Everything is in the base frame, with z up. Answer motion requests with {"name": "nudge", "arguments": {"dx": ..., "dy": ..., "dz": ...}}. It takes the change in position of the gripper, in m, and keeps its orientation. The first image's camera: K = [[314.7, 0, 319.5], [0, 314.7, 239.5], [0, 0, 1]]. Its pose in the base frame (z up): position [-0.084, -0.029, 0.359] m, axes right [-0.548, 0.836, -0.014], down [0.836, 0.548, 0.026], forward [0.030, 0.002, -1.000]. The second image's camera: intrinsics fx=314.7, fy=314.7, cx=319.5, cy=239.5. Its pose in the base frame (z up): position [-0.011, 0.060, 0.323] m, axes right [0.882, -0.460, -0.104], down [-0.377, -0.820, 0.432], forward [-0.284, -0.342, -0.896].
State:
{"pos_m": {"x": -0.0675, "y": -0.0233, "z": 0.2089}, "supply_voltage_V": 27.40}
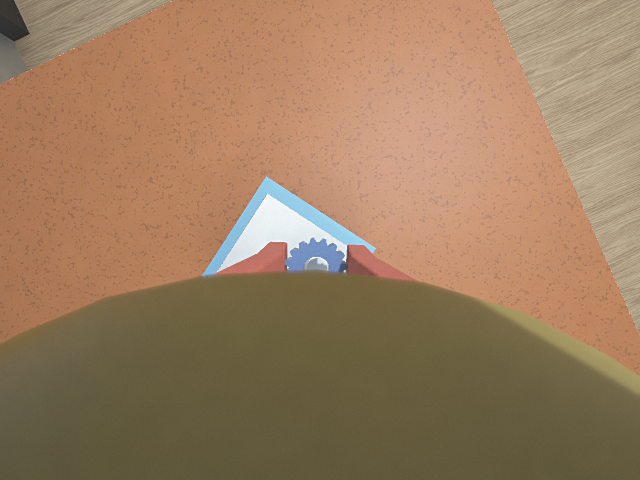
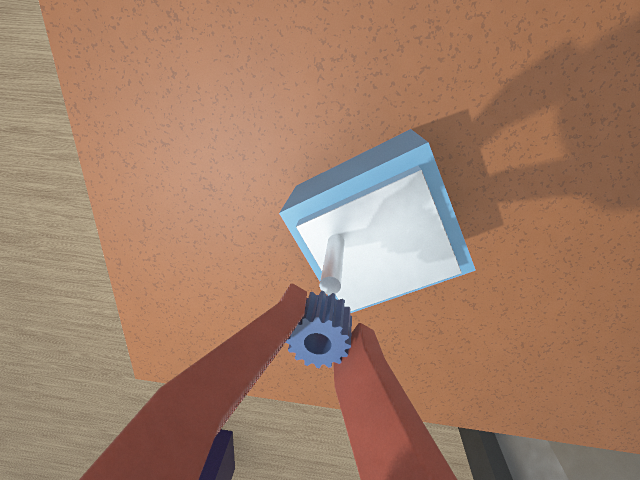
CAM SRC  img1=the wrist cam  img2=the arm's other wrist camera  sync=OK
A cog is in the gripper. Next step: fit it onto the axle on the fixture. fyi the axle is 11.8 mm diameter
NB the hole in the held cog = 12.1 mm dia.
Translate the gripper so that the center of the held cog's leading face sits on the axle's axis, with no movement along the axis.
{"name": "nudge", "arguments": {"dx": 0.0033, "dy": 0.0019, "dz": 0.0000}}
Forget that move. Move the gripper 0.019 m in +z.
{"name": "nudge", "arguments": {"dx": 0.0000, "dy": 0.0000, "dz": 0.0190}}
